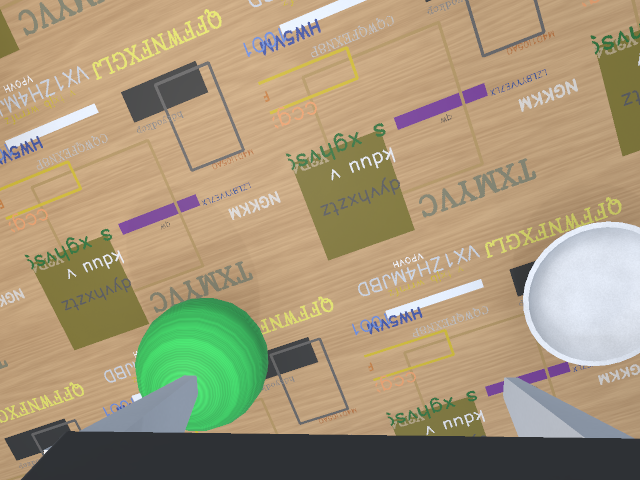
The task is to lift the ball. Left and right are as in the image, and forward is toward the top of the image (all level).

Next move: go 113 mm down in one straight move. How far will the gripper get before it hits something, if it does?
All the way
